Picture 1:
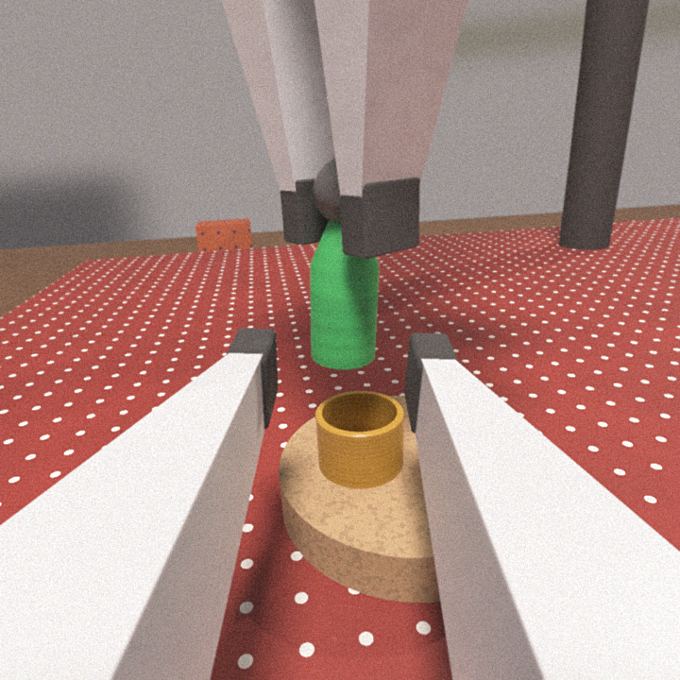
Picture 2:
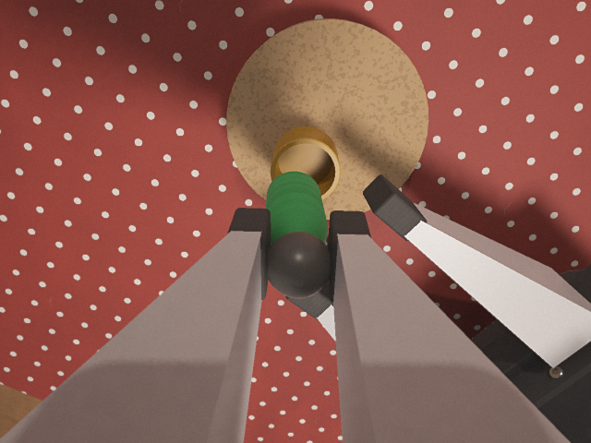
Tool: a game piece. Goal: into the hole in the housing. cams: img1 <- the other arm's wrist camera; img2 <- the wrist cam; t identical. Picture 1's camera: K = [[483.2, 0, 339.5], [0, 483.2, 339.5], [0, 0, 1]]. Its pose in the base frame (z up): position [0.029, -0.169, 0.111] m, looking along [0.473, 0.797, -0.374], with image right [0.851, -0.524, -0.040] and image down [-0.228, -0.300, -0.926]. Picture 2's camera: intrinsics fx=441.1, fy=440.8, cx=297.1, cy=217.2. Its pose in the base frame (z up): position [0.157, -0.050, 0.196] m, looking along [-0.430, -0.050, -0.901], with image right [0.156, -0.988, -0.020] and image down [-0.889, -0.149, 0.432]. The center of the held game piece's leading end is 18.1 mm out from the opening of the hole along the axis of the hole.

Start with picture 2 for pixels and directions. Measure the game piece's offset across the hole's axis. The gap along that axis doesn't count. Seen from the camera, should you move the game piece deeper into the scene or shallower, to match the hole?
Shallower
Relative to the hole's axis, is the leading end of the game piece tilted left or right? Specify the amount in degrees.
Left, 3.1°
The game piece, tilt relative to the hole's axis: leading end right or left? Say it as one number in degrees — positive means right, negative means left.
-3.1
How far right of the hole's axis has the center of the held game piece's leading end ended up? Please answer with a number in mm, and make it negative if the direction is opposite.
-4.0
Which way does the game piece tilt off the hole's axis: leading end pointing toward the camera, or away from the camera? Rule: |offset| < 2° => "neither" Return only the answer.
neither
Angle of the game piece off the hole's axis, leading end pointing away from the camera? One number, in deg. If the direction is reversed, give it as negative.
1.5
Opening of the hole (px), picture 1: (359, 411)
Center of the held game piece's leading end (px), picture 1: (343, 356)
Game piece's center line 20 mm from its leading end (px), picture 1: (344, 292)
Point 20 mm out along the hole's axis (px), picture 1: (357, 352)
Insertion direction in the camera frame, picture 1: [0.04, 0.93, 0.37]
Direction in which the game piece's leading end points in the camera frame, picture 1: [-0.01, 0.92, 0.40]
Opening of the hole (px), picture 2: (305, 172)
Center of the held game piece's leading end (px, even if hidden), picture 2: (293, 196)
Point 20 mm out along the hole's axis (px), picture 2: (305, 192)
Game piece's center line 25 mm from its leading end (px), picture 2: (295, 226)
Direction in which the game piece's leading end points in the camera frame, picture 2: [-0.03, -0.41, 0.91]
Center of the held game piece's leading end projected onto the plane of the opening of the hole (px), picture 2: (294, 178)
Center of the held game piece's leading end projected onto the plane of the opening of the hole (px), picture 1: (345, 409)
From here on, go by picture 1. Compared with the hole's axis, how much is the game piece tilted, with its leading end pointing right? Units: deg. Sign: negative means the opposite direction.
-3.1
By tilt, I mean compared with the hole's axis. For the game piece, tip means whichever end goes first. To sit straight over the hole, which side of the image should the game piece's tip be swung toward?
Right
